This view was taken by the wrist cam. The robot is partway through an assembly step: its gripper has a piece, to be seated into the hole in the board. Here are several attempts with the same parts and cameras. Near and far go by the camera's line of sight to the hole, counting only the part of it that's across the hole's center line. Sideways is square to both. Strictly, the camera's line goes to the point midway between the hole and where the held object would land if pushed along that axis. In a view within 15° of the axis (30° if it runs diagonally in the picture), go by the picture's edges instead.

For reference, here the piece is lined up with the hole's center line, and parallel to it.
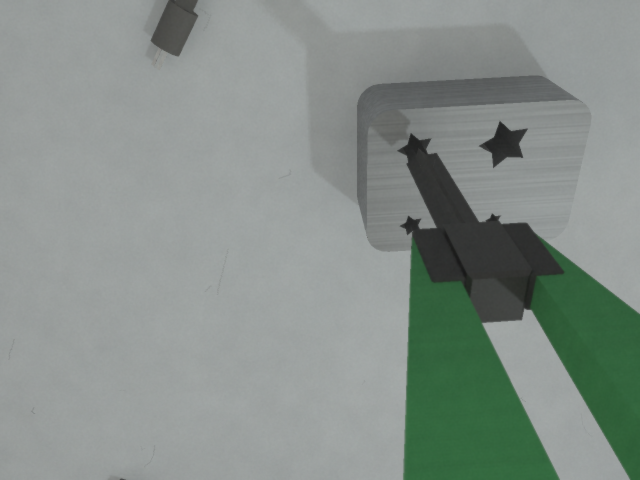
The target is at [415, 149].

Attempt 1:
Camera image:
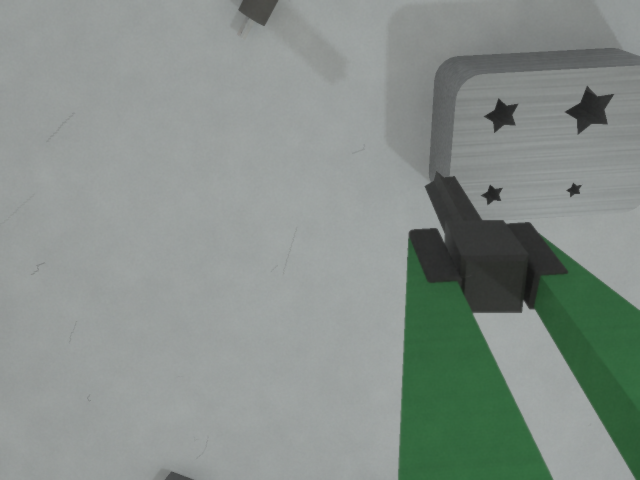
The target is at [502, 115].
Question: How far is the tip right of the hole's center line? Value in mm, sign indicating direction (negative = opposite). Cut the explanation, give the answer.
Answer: -24

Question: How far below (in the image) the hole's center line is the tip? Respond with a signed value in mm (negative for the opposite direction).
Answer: 19

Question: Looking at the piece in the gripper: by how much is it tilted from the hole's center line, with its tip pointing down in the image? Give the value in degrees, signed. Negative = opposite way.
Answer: 7

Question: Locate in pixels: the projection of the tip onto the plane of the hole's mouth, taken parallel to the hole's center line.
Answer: [429, 167]

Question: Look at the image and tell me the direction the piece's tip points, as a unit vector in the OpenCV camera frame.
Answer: [0.05, -0.38, 0.92]

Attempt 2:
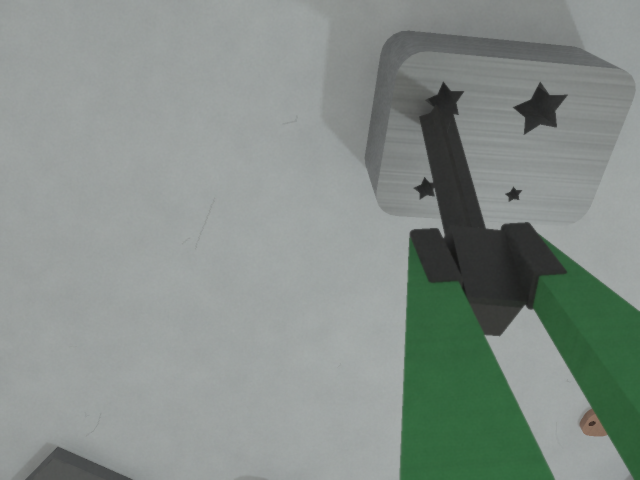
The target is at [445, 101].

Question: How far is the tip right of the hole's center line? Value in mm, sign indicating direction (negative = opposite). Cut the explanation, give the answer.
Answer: -3

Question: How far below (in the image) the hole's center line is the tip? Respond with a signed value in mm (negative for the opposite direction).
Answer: 4

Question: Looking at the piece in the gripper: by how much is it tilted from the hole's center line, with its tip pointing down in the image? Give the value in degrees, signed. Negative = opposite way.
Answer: -18

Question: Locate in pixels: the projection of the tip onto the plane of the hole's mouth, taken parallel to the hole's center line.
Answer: [433, 115]

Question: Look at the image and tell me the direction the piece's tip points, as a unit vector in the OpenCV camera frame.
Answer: [-0.02, -0.76, 0.65]

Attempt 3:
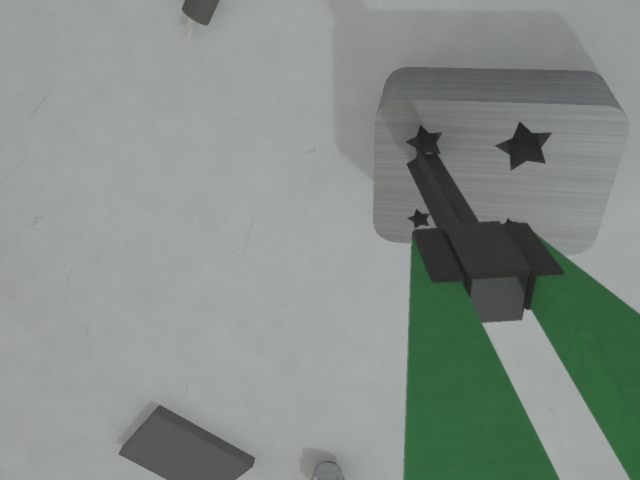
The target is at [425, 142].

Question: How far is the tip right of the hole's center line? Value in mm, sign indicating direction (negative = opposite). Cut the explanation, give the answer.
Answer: 0

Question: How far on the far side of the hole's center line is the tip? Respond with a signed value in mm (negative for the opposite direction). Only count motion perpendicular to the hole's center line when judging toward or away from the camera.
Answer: 5

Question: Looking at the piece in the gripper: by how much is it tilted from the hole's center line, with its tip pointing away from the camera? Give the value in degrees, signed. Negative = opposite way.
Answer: 4

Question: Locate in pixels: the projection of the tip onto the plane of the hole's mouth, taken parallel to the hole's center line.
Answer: [423, 157]

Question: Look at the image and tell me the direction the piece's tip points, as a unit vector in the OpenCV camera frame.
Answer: [-0.06, -0.52, 0.85]

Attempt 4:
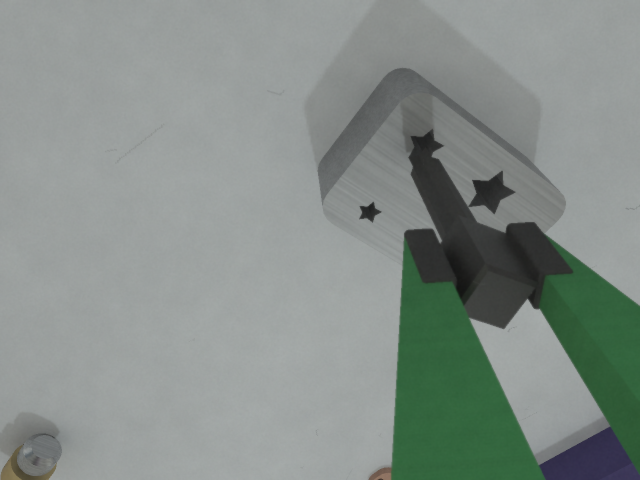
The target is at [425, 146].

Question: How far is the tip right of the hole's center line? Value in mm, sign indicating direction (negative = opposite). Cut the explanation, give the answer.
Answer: -3

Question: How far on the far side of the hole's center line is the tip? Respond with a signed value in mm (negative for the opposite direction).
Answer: 2

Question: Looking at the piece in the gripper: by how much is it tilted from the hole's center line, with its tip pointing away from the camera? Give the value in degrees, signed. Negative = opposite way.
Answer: 0

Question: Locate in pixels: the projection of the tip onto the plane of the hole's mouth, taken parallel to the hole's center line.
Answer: [418, 155]

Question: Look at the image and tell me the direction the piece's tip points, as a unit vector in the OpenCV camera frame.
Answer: [-0.06, -0.52, 0.85]

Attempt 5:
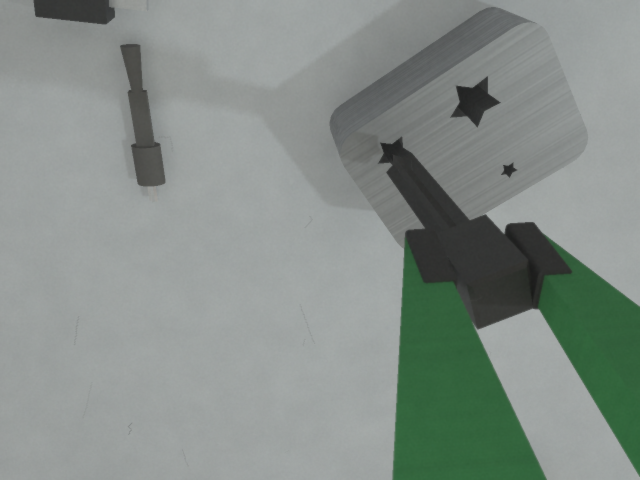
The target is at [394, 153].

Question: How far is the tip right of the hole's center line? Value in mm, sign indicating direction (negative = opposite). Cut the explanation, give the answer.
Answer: 0

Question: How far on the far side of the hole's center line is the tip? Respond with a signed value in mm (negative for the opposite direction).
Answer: 0

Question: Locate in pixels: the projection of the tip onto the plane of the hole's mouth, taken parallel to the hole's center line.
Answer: [394, 153]

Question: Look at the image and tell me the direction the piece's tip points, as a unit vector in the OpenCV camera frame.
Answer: [-0.18, -0.50, 0.85]

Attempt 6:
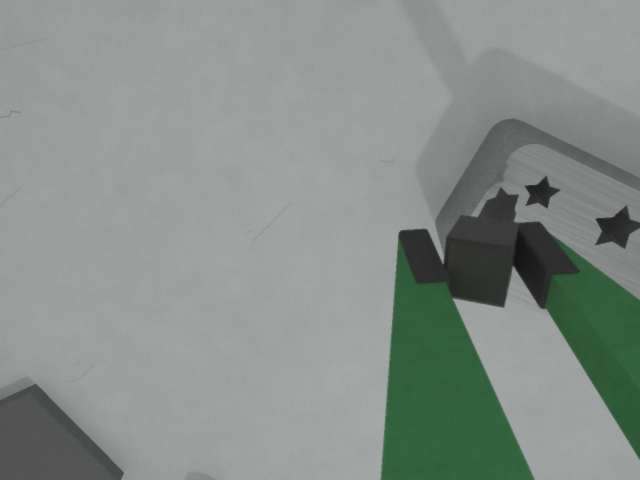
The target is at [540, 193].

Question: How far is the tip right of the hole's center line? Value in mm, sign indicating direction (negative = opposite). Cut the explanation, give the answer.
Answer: -14

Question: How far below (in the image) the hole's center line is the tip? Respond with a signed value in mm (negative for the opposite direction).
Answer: 1

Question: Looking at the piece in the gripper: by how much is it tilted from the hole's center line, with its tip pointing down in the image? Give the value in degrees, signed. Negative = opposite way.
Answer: 10

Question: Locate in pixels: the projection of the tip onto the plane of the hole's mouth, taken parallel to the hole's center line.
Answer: [498, 193]

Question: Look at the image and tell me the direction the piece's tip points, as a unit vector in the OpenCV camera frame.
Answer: [0.38, -0.27, 0.89]

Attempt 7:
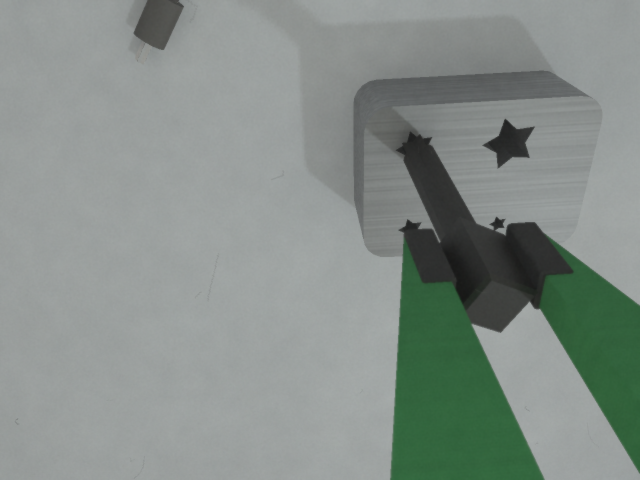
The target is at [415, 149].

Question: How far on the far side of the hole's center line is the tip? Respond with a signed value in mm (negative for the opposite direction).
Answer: 0

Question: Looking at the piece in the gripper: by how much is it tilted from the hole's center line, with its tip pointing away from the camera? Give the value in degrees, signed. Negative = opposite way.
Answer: -6

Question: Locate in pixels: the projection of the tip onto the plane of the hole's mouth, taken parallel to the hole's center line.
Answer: [415, 148]

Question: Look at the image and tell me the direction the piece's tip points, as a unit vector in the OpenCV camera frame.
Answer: [-0.10, -0.60, 0.79]
